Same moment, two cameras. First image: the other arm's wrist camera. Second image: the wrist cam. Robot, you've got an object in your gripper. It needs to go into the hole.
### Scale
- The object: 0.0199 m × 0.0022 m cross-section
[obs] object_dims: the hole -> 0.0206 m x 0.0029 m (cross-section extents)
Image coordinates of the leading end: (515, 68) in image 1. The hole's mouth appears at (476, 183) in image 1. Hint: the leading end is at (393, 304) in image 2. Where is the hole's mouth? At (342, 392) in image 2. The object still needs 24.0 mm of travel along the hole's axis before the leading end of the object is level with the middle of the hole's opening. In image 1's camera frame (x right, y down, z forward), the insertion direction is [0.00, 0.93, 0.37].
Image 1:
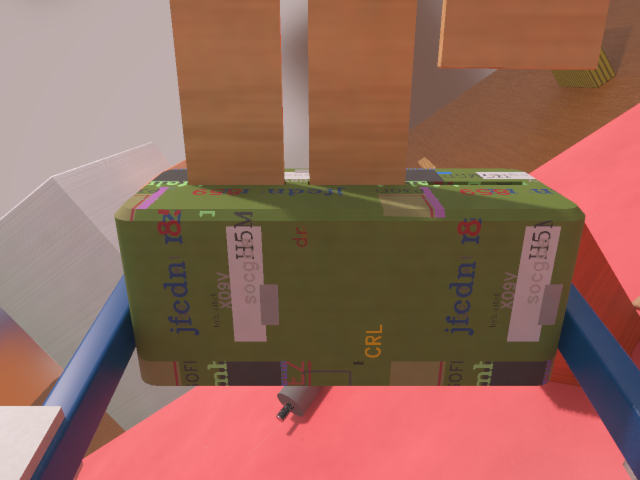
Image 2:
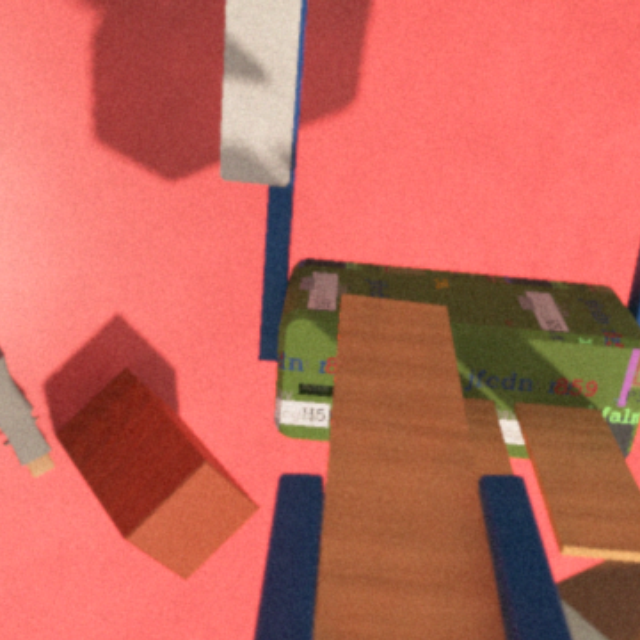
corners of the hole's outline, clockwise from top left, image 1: (425, 181), (522, 181), (528, 185), (428, 185)
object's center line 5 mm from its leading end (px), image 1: (521, 27)
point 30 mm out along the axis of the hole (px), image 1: (495, 27)
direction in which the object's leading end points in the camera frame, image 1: [-0.01, 0.94, 0.34]
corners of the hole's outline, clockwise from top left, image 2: (298, 383), (387, 390), (386, 402), (298, 394)
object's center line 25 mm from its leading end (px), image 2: (396, 365)
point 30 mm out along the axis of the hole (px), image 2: (339, 460)
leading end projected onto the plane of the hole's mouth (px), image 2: (390, 263)
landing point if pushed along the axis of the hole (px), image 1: (491, 239)
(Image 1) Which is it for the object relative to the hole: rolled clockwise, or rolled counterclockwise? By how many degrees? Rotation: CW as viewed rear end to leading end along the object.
2 degrees clockwise
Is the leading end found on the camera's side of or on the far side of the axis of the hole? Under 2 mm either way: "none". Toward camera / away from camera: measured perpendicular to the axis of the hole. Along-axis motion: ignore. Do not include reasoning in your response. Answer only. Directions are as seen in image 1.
camera's side
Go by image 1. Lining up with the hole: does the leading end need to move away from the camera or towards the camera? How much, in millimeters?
32.5 mm away
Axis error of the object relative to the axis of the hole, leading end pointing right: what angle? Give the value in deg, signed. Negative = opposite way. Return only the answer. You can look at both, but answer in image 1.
0
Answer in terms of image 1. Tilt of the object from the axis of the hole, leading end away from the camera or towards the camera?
towards
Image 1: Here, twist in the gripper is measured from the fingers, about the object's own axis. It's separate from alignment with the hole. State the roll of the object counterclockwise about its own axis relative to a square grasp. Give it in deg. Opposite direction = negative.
-7
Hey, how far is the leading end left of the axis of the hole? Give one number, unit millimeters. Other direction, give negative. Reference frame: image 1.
-3.7
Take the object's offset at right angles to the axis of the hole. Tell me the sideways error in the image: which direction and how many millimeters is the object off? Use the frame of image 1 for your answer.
Right, 3.7 mm
